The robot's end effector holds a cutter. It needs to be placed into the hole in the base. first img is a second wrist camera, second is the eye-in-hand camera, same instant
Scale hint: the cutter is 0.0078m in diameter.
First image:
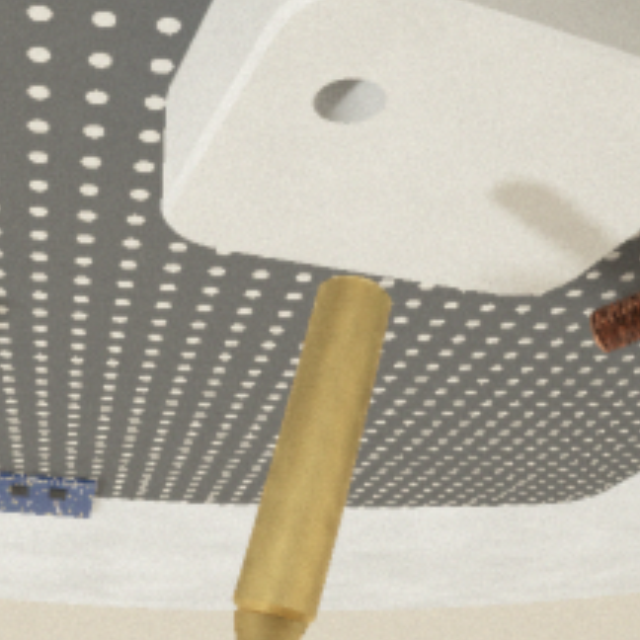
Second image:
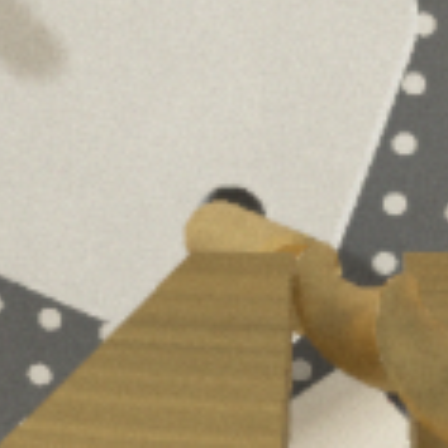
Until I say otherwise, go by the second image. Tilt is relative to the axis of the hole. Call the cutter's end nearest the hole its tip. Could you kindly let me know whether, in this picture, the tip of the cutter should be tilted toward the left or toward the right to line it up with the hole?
The tip should be tilted toward the right.

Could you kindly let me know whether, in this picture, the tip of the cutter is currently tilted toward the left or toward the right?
The tip is tilted toward the left.

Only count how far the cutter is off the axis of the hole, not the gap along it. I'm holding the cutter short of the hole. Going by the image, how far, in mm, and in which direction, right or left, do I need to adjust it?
1.0 mm, left
